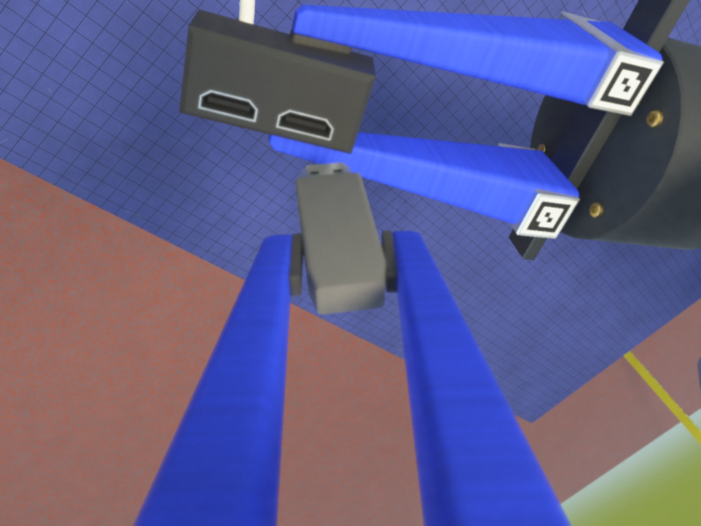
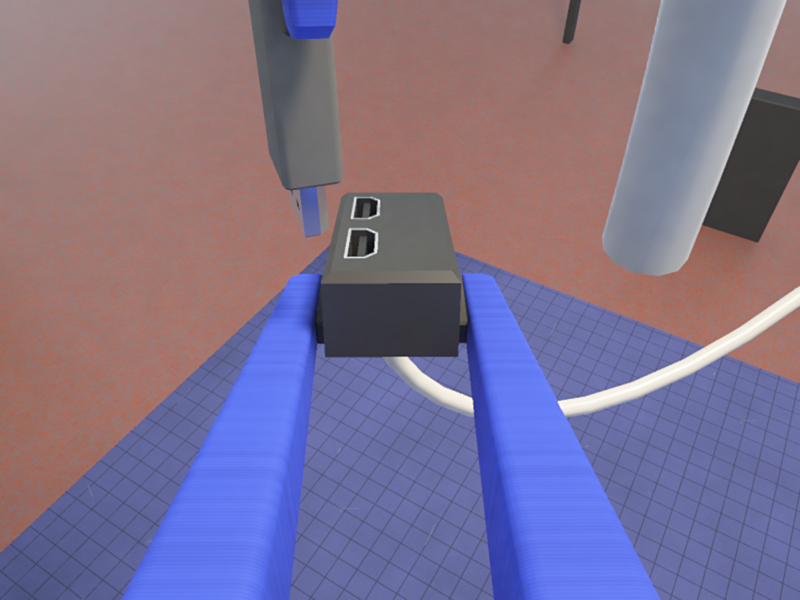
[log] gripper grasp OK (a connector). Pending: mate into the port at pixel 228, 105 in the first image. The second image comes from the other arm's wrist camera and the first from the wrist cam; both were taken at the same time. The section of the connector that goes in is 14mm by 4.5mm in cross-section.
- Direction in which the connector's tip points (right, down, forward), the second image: [0.02, 0.84, 0.55]
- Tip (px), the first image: (324,170)
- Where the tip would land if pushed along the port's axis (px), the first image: (324,157)
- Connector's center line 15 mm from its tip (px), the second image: (301,133)

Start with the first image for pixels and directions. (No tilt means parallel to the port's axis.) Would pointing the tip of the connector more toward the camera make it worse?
Yes
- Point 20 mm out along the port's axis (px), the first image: (217,139)
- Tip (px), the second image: (310,218)
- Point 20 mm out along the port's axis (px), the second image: (364,112)
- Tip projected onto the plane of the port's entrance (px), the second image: (312,258)

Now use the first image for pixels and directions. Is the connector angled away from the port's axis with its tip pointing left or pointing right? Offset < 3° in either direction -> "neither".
Left

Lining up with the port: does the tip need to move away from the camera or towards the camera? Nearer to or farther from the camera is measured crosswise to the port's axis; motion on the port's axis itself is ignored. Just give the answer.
Towards

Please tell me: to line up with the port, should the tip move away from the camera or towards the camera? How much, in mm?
10 mm towards
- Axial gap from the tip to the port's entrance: 7 mm

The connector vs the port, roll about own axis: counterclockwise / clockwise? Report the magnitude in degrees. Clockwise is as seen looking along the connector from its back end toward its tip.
17° counterclockwise
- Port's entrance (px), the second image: (366,207)
